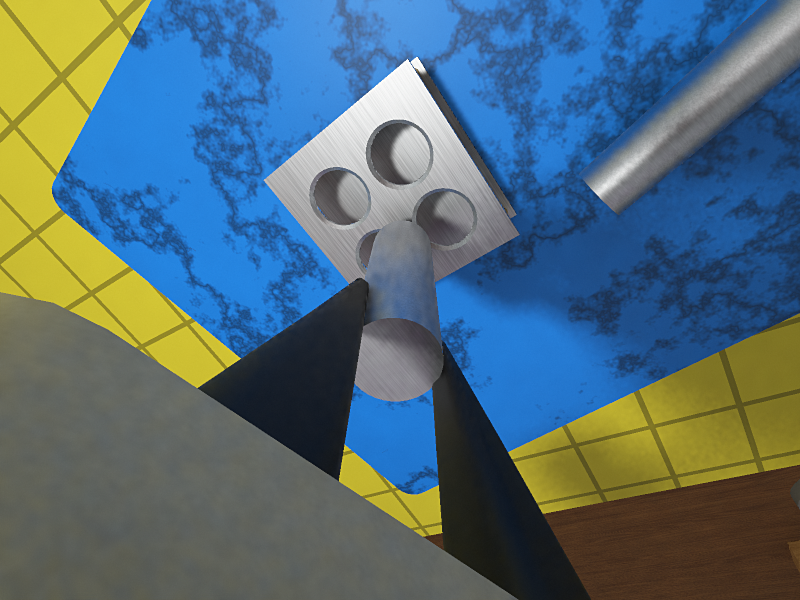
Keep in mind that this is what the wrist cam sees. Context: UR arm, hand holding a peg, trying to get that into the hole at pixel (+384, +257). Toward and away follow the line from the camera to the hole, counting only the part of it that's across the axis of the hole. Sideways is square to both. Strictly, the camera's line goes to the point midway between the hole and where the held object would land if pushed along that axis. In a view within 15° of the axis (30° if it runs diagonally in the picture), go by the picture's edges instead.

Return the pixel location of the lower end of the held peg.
(402, 248)

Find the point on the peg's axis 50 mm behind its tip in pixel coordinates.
(399, 286)

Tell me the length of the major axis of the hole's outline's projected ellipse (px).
54 px

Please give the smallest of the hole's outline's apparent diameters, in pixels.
48 px

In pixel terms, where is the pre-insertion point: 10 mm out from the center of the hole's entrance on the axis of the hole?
(381, 265)

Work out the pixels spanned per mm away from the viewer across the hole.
1.6

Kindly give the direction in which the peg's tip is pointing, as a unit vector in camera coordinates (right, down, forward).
[0.03, -0.42, 0.91]

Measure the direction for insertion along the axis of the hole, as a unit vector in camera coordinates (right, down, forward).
[0.17, -0.50, 0.85]

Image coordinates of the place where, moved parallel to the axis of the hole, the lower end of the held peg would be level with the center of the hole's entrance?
(406, 238)

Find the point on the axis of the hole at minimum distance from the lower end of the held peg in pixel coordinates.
(379, 268)

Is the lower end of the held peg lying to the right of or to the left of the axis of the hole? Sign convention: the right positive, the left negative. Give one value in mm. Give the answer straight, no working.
6.6

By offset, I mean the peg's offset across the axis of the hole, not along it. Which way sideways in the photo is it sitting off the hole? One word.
right

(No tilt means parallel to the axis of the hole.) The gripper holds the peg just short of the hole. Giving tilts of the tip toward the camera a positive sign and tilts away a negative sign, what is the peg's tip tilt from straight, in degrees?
-8°

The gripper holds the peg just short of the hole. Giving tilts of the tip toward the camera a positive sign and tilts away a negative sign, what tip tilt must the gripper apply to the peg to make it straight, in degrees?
+8°

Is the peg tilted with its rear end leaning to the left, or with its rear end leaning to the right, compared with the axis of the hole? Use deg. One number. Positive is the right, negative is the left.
6

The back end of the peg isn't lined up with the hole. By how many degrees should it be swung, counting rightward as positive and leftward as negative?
-6°

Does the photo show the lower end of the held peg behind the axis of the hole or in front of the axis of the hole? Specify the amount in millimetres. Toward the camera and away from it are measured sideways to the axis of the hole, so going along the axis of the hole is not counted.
In front, 16.3 mm

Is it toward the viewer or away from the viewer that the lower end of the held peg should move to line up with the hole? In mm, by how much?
Away, 16.3 mm

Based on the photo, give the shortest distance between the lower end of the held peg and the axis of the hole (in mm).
17.6 mm
